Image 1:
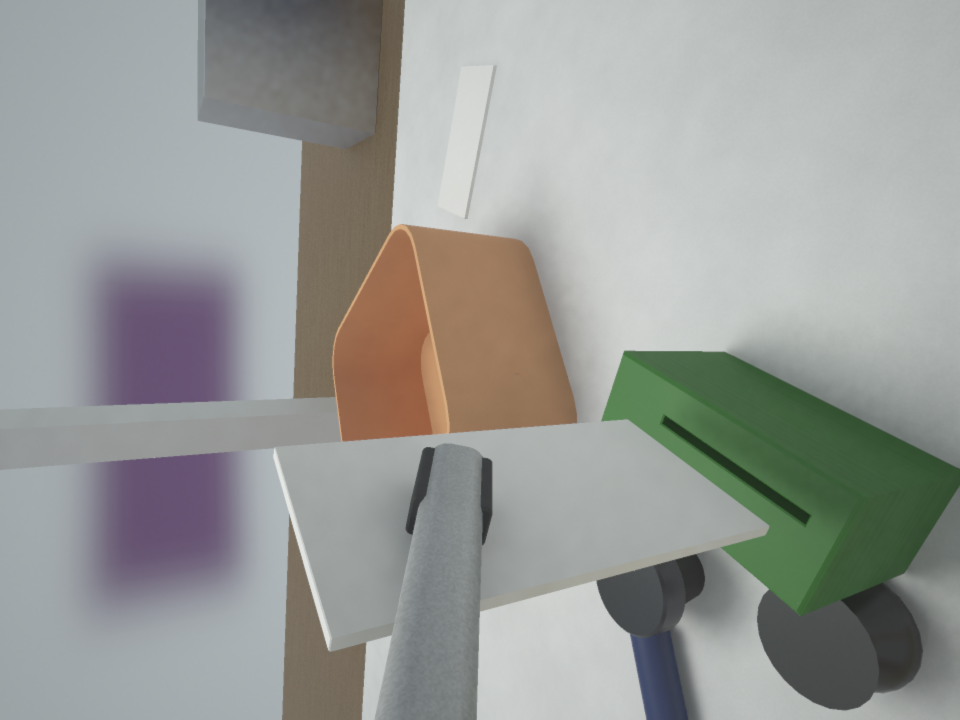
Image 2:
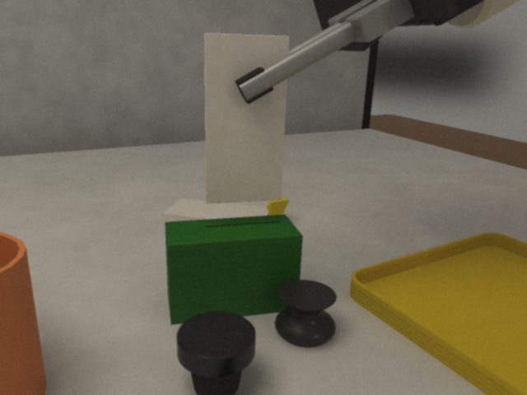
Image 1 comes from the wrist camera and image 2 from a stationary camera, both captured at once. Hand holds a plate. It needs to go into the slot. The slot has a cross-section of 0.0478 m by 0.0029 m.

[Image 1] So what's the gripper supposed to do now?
It's lined up and straight, so guide it straight in.
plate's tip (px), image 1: (688, 469)
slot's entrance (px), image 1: (725, 463)
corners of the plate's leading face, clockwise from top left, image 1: (628, 419), (770, 525), (766, 535), (625, 426)
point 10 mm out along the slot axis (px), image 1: (701, 467)
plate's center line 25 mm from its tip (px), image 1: (616, 480)
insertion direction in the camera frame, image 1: [0.87, 0.00, 0.50]
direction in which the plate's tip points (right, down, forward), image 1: [0.87, 0.00, 0.50]
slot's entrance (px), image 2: (243, 223)
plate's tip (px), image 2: (244, 201)
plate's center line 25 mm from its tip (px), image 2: (245, 162)
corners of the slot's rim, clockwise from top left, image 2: (205, 225), (279, 220), (280, 222), (206, 227)
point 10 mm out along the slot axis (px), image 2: (243, 208)
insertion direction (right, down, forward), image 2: [-0.03, 0.95, 0.32]
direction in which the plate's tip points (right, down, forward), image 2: [-0.03, 0.95, 0.33]
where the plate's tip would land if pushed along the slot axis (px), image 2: (243, 223)
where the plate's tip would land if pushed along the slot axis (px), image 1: (725, 463)

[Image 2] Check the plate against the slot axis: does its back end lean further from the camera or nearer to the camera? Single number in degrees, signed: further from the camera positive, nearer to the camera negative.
0
